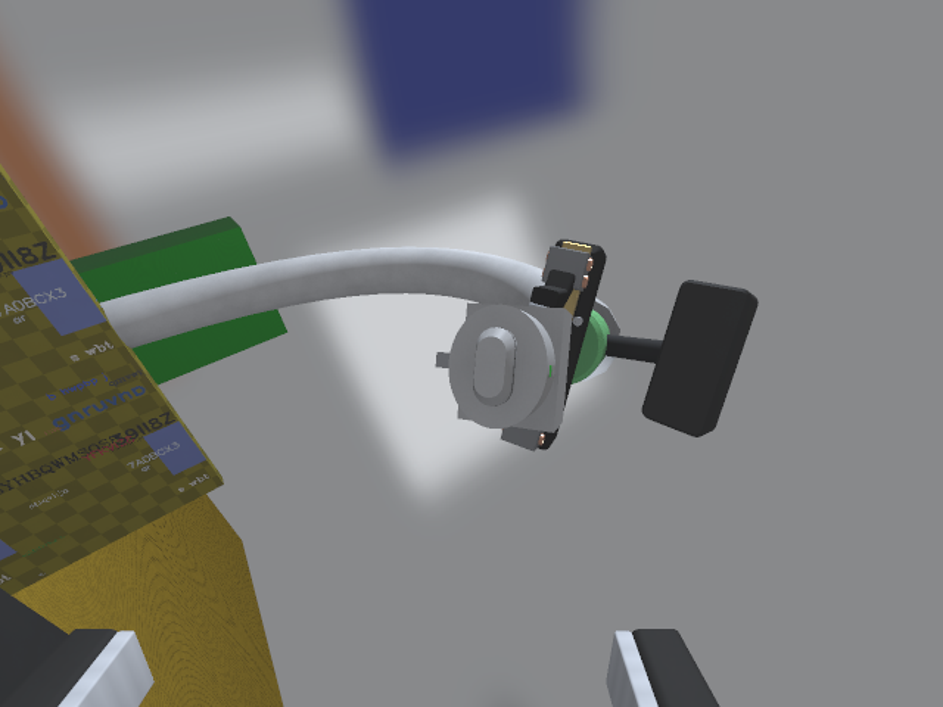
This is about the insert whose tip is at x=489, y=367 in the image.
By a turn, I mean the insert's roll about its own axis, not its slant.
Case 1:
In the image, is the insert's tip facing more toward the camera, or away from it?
Toward
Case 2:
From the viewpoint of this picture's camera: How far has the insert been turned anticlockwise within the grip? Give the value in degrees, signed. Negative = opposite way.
11
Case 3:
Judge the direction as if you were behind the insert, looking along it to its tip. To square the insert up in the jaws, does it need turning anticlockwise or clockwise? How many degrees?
Anticlockwise, 11°
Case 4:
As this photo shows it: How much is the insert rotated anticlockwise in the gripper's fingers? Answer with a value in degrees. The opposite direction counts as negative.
11
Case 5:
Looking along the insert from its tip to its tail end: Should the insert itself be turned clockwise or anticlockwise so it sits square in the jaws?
Clockwise
